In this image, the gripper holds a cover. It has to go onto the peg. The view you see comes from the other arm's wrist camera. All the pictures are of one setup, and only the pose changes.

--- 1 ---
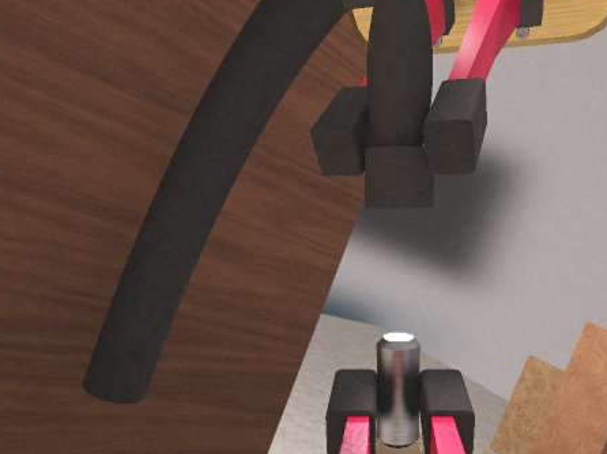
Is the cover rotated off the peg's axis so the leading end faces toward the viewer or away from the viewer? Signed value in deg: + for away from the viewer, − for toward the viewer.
0
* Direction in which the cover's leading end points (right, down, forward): [0.00, 0.98, 0.19]
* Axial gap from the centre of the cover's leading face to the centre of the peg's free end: 28.9 mm

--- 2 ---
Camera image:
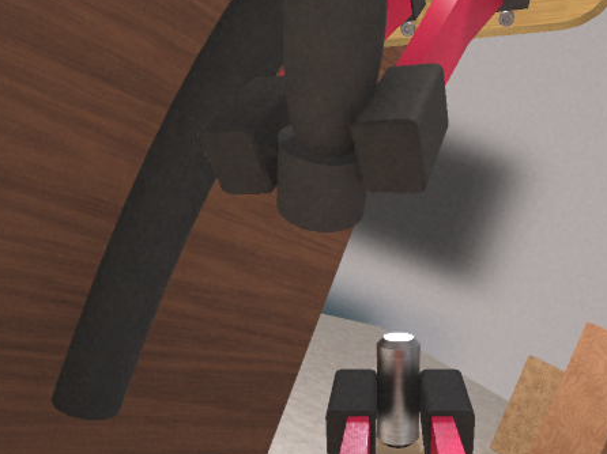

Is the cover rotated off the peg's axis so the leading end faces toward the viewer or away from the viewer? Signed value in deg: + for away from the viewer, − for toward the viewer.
32
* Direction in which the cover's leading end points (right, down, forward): [-0.15, 0.73, 0.67]
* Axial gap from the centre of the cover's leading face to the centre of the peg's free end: 29.3 mm

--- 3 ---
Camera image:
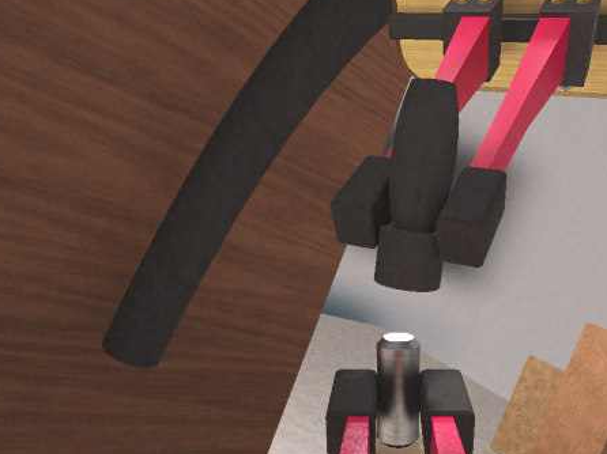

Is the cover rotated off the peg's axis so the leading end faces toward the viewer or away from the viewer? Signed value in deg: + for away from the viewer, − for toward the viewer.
2
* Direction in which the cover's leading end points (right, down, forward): [-0.12, 0.96, 0.23]
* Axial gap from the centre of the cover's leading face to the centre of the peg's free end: 12.2 mm

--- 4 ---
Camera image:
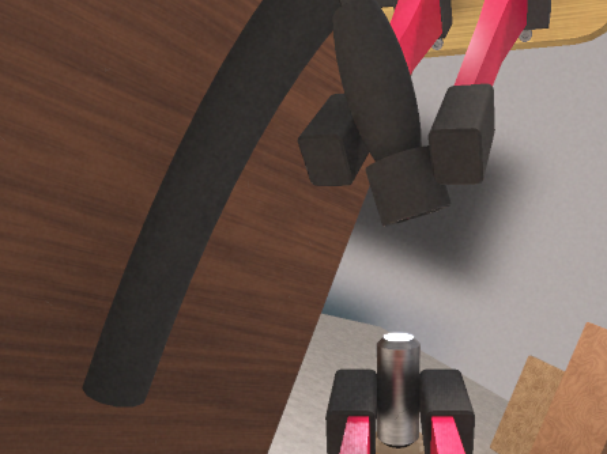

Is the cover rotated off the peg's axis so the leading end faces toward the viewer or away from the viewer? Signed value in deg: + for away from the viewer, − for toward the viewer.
-5
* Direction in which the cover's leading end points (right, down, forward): [0.30, 0.95, 0.10]
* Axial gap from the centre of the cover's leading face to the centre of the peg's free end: 27.3 mm

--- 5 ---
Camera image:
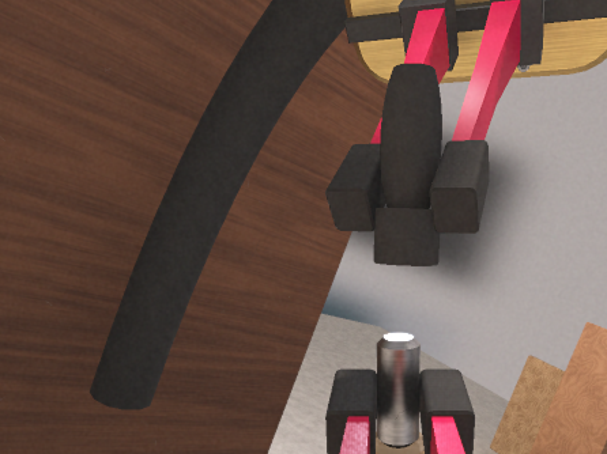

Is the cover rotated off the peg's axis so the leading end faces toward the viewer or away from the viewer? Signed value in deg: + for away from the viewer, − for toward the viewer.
-4
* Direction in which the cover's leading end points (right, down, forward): [-0.04, 0.99, 0.13]
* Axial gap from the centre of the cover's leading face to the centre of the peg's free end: 16.3 mm

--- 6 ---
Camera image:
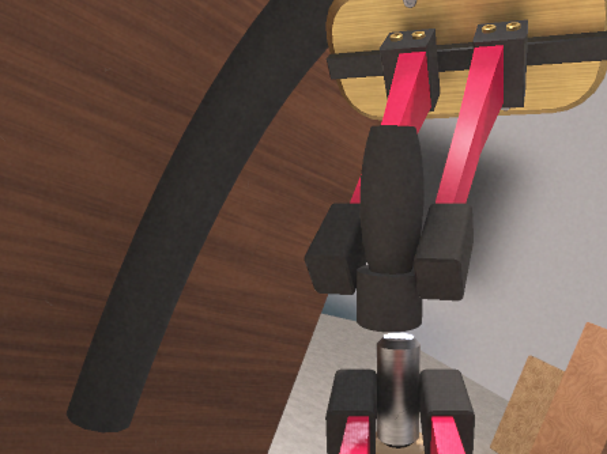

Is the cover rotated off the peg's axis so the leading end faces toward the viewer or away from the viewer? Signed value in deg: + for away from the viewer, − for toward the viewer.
4
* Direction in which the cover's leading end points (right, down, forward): [-0.02, 0.97, 0.25]
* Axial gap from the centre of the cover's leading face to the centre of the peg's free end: 3.2 mm
